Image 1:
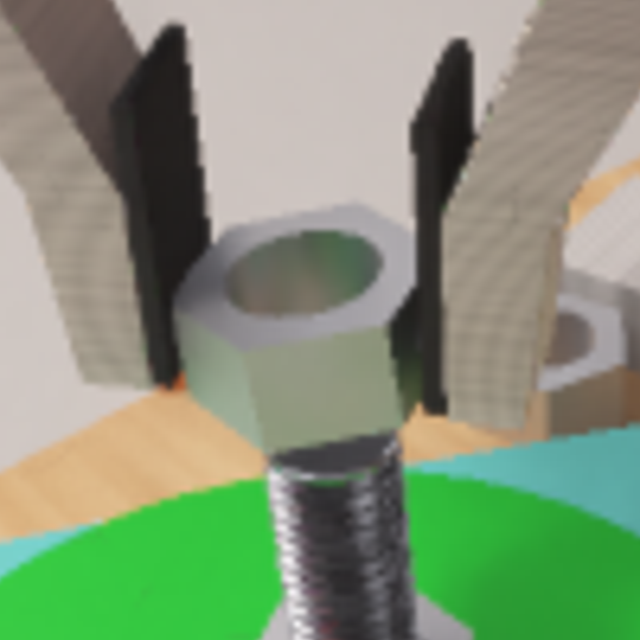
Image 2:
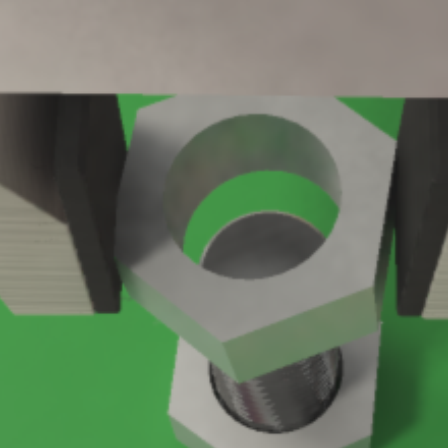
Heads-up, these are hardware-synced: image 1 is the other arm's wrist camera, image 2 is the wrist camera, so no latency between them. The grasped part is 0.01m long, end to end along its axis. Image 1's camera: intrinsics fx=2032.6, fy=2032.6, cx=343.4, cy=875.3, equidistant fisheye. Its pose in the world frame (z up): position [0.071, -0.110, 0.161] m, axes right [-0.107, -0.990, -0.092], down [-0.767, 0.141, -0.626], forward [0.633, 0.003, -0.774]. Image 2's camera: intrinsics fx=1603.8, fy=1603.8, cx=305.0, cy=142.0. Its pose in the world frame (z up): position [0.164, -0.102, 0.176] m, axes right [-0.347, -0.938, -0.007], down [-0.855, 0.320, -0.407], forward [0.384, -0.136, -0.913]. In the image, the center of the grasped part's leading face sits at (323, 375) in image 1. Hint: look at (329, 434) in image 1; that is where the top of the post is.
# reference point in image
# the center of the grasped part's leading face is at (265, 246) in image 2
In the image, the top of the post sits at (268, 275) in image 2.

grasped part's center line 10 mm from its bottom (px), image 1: (302, 275)
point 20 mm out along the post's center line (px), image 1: (305, 236)
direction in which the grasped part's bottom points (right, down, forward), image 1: [0.16, 0.65, 0.75]
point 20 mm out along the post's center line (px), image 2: (260, 179)
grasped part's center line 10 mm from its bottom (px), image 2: (252, 196)
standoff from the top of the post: 6.0 mm
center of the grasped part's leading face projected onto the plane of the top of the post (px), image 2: (268, 272)
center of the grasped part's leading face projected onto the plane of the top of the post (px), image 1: (330, 432)
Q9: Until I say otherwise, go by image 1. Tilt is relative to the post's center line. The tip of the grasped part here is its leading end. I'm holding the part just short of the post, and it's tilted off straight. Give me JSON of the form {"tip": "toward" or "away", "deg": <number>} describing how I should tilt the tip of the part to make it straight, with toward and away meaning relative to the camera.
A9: {"tip": "away", "deg": 2}
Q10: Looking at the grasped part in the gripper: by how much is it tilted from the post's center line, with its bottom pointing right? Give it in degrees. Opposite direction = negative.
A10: 3
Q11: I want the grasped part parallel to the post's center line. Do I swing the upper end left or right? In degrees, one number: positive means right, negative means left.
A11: 3
